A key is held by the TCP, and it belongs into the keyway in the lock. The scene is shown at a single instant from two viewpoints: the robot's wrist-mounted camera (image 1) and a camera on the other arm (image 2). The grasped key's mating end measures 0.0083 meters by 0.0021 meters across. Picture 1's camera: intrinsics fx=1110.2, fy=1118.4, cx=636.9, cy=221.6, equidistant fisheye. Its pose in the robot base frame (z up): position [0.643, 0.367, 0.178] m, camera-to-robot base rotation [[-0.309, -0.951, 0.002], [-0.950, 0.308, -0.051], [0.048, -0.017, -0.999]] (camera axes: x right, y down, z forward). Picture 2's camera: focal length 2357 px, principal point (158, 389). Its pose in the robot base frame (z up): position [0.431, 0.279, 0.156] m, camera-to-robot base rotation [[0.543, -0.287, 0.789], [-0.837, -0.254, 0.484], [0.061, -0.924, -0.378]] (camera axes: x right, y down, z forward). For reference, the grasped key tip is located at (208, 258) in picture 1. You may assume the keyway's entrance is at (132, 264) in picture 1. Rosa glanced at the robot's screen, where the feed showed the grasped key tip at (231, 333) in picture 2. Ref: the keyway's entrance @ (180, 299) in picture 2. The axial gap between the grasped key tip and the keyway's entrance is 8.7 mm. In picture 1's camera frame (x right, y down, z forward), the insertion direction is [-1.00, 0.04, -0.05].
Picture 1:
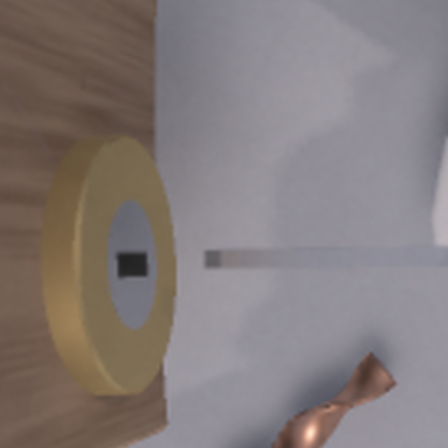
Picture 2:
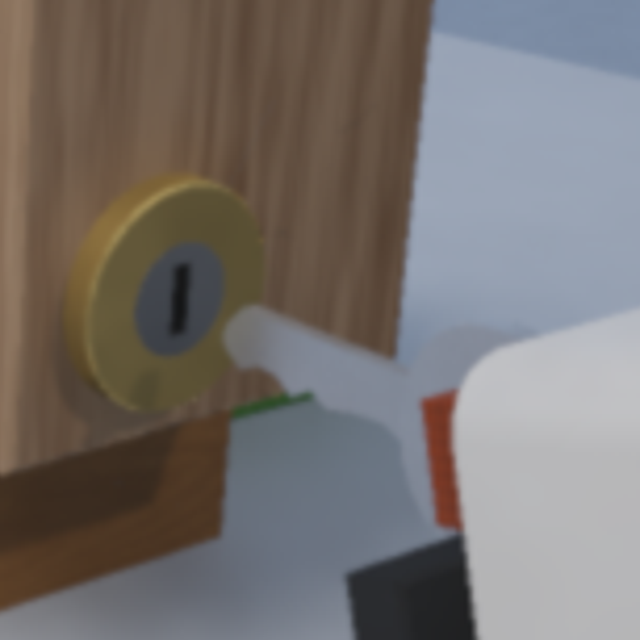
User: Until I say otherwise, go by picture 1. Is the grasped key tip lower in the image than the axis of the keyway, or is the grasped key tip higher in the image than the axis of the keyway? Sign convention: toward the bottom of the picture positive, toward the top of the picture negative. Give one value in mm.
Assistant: -0.4
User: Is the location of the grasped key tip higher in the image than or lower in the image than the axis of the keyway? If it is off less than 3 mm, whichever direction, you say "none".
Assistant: none
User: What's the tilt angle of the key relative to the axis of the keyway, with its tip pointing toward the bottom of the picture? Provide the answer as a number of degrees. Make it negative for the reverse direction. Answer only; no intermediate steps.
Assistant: -1
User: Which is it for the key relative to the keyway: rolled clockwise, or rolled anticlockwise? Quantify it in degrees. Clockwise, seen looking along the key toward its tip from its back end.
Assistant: anticlockwise, 1 degree
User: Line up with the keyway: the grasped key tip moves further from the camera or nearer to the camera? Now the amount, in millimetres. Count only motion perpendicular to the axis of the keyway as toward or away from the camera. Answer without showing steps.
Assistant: nearer, 1.5 mm
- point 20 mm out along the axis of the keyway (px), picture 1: (300, 258)
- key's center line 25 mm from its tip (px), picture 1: (426, 255)
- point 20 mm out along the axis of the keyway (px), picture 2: (297, 351)
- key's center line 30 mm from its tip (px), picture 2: (416, 412)
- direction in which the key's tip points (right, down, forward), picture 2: [-0.64, -0.30, 0.70]
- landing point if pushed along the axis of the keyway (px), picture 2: (181, 310)
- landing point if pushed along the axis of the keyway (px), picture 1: (137, 261)
